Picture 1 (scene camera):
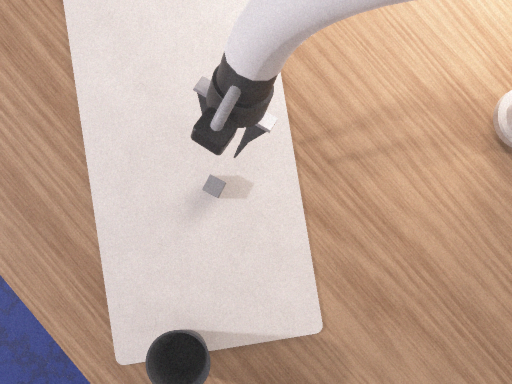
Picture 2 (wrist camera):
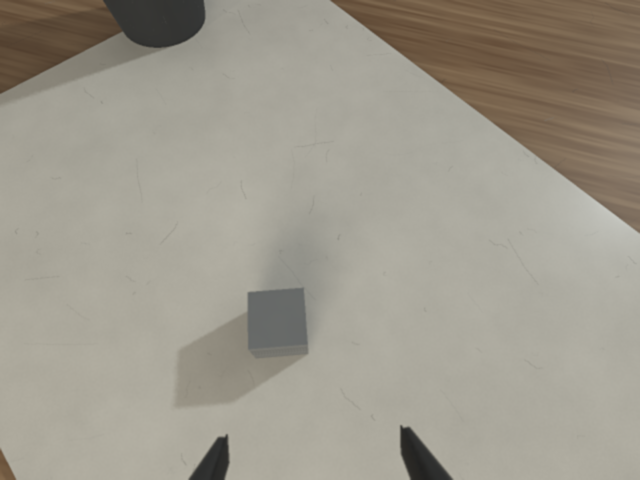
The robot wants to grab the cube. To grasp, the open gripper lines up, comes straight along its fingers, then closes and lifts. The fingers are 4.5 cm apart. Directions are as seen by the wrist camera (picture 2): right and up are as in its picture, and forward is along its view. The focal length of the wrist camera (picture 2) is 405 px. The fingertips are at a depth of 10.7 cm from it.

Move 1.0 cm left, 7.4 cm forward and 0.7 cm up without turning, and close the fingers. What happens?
It's held firmly, and lifts cleanly.

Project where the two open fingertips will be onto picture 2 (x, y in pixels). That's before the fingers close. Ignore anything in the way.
[244, 347] and [346, 342]

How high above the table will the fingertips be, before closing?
0.8 cm

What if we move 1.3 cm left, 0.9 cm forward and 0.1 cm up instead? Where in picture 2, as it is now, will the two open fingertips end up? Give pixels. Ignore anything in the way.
[190, 426] and [348, 418]
